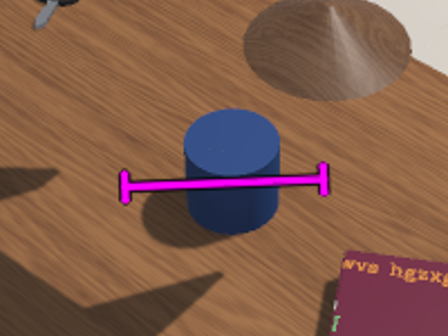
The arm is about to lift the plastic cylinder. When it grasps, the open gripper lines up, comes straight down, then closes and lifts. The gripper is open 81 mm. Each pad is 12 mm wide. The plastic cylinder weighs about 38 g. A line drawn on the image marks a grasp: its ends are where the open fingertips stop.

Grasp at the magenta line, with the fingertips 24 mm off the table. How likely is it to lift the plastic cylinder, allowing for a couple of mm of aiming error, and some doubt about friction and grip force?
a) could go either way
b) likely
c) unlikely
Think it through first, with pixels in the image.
Open fingertips: (124, 187) and (323, 179)
Way in: clear.
The fingers overlap it by 11 mm from their tips.
Width at the pads: 37 mm
Once gripped, the pads press on it about 20° from head-on.
Weight: about 38 g
Center of mass: (232, 171), 13 mm horizontally from the middle of where it's gripped
The pads can hold that.
Answer: b
